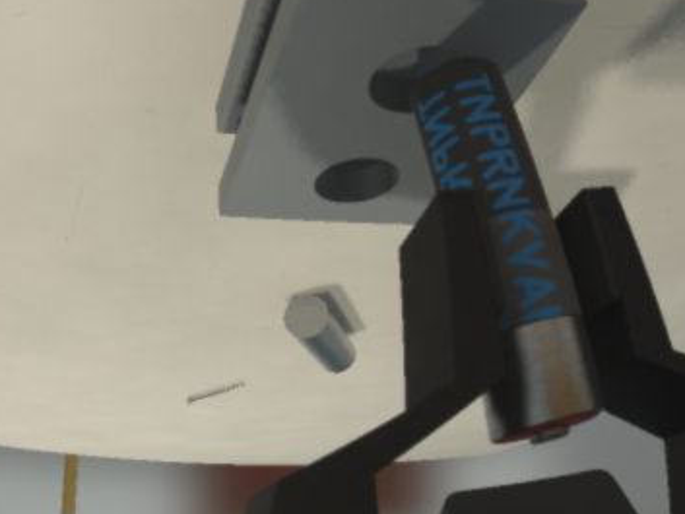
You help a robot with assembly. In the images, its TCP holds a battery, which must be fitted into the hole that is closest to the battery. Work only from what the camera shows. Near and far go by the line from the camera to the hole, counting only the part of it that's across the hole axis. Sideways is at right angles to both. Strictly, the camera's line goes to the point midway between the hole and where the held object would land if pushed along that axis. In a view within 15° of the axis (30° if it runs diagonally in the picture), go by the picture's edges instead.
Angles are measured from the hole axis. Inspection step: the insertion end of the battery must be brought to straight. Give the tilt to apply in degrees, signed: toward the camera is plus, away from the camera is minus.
-2°
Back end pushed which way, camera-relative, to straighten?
Toward the camera.
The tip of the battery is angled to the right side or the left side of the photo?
It is angled to the left side.
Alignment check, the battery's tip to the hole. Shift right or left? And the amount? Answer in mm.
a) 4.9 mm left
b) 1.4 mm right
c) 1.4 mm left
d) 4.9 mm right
a
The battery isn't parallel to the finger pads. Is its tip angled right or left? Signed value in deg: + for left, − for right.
3
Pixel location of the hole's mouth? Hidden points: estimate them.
[420, 81]
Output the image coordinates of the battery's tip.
[455, 86]
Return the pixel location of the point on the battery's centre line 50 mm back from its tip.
[548, 429]
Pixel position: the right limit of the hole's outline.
[470, 66]
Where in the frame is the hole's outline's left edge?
[370, 95]
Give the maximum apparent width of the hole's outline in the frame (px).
104 px
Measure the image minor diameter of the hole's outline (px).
63 px
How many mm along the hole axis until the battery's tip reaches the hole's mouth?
1.7 mm
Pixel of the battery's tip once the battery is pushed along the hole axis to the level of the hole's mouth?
[453, 77]
